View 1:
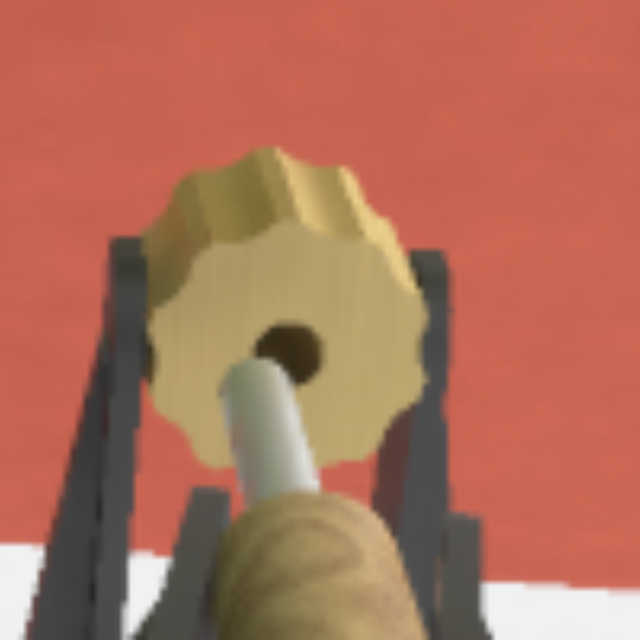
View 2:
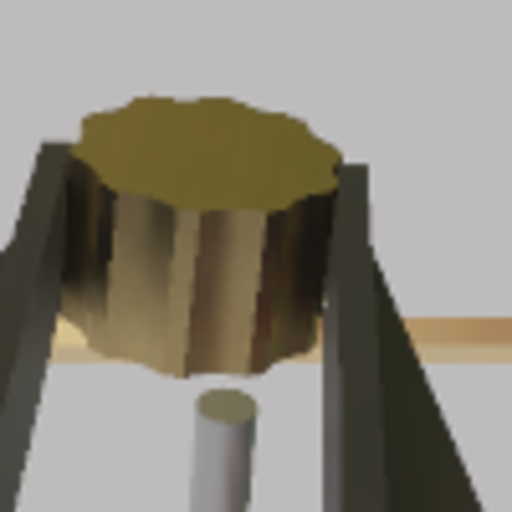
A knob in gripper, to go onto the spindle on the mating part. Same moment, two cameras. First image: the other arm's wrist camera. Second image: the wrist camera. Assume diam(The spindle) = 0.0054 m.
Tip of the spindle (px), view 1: [254, 391]
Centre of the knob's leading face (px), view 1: [288, 355]
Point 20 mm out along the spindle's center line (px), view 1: [230, 299]
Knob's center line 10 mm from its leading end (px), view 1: [271, 302]
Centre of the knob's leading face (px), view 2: [190, 311]
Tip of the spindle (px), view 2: [226, 405]
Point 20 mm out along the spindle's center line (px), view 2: [242, 204]
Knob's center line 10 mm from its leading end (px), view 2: [201, 204]
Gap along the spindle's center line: 9.7 mm
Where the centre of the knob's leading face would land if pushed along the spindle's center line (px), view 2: [184, 407]
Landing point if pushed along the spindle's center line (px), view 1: [302, 402]
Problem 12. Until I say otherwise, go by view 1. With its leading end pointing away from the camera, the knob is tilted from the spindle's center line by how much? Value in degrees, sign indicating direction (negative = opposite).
5
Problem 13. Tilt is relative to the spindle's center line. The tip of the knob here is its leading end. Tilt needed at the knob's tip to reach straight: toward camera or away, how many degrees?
Toward, 5°
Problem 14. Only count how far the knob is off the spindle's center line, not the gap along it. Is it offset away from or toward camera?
Away
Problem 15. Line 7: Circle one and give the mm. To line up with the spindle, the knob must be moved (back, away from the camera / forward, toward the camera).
Forward, toward the camera, 1.9 mm
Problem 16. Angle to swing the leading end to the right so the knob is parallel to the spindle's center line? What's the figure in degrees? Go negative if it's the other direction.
0
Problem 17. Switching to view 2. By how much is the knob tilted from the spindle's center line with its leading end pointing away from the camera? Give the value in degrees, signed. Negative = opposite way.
-4
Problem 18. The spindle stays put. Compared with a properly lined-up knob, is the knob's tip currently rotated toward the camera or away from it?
The tip is rotated 4° toward the camera.
